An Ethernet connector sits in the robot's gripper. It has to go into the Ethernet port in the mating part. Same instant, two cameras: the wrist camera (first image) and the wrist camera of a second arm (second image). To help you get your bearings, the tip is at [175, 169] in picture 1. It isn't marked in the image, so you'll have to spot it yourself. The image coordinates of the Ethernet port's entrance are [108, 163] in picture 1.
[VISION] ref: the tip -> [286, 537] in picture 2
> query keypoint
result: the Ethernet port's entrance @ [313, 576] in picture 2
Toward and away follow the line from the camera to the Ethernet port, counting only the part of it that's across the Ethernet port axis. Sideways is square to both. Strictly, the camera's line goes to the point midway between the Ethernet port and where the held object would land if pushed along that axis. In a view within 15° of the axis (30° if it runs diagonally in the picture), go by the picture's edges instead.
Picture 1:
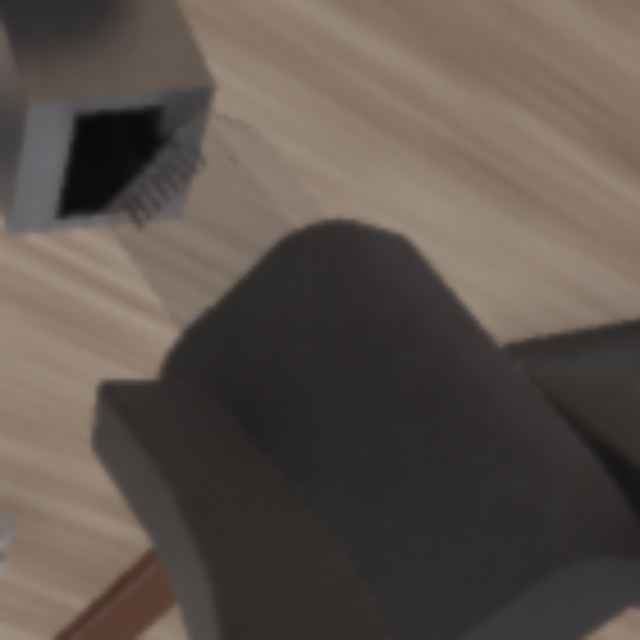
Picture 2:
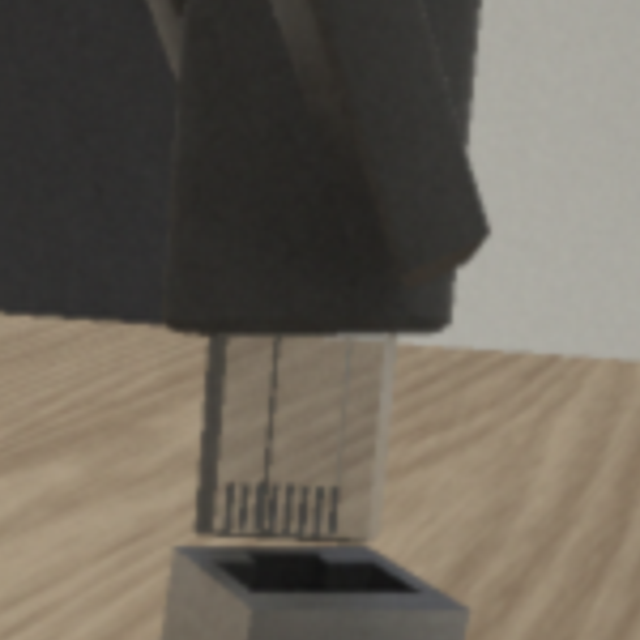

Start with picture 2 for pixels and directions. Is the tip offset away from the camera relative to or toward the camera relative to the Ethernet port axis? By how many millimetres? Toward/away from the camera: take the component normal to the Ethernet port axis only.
Away, 4.4 mm
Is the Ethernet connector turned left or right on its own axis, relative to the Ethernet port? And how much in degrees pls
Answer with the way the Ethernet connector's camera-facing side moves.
Left, 34°
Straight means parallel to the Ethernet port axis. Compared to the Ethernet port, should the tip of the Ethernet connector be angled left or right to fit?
Left.
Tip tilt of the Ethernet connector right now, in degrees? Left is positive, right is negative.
-5°
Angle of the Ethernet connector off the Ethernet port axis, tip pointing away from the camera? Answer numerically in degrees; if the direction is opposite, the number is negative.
-12
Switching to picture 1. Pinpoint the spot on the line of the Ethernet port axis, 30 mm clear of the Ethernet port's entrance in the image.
[227, 473]
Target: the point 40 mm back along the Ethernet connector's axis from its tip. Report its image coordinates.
[491, 593]
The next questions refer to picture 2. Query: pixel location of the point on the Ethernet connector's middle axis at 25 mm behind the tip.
[314, 190]
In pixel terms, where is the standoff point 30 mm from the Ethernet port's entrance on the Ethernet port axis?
[391, 138]
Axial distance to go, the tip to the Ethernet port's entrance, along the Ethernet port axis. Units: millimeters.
1.4 mm
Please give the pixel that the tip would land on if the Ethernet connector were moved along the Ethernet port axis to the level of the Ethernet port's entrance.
[283, 555]
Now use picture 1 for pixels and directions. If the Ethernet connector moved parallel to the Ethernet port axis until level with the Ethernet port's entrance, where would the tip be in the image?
[170, 157]
